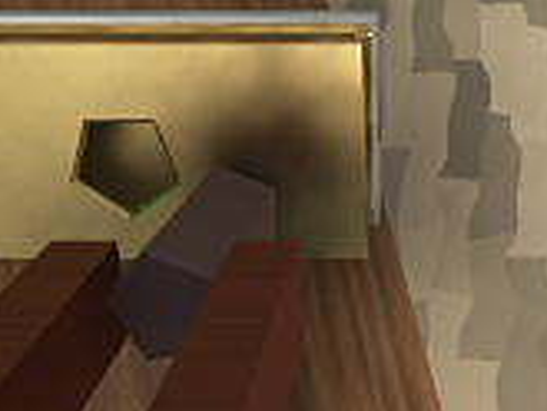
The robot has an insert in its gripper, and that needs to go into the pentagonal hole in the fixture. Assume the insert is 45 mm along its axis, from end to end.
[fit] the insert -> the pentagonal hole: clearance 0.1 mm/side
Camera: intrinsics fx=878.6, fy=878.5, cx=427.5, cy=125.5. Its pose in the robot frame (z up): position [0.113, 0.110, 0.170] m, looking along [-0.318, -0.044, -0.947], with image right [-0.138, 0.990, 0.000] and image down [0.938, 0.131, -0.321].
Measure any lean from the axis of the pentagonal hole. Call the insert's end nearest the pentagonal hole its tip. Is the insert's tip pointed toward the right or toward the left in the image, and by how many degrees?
Toward the right, 2°

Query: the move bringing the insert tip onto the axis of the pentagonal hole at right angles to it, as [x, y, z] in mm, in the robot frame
[-4.7, -24.5, 5.7]

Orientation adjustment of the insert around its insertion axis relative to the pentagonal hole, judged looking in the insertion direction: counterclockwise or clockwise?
counterclockwise

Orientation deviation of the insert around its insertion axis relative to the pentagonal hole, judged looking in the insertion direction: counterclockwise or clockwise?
clockwise

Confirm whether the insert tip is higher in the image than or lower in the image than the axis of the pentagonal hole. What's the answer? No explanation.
lower

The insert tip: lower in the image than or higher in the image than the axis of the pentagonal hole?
lower

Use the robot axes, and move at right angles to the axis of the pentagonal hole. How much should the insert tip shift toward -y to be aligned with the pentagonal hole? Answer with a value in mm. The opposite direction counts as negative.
24.5

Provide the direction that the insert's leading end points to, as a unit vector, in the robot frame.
[-0.56, -0.04, -0.83]

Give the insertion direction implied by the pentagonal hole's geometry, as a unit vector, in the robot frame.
[-0.57, -0.08, -0.81]

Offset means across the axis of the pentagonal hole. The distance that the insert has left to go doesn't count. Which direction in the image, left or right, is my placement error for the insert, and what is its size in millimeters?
Right, 23.7 mm

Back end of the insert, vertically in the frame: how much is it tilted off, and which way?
2°, up
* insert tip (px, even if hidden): (233, 213)
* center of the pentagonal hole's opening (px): (123, 165)
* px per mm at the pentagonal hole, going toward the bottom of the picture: 4.4
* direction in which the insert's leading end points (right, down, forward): [0.04, -0.26, 0.96]
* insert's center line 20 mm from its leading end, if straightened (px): (212, 252)
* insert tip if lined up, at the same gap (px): (119, 169)
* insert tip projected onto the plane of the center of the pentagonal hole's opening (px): (236, 208)
